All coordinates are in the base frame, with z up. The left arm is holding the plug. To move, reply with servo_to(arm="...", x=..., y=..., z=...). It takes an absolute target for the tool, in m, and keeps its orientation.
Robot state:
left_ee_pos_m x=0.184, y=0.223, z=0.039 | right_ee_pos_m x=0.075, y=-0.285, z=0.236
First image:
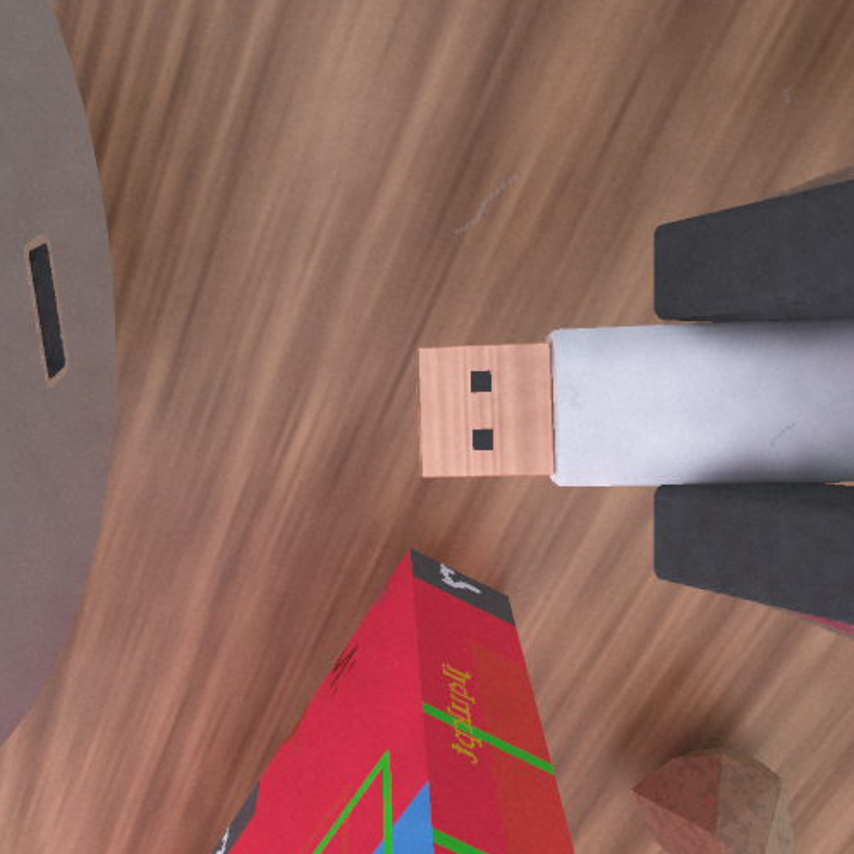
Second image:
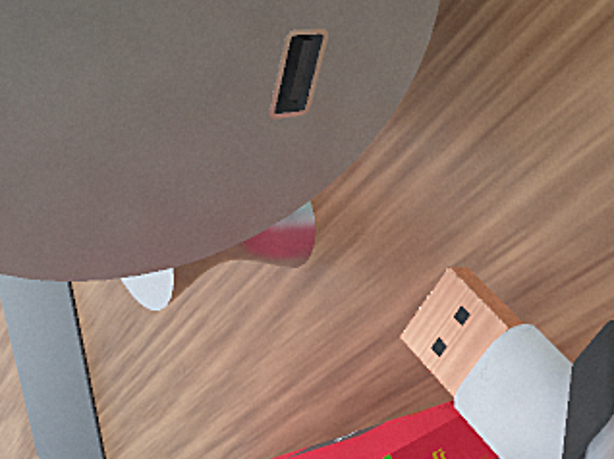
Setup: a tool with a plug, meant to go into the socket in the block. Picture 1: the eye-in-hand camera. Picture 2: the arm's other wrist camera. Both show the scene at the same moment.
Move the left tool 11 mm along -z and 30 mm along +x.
servo_to(arm="left", x=0.214, y=0.223, z=0.028)
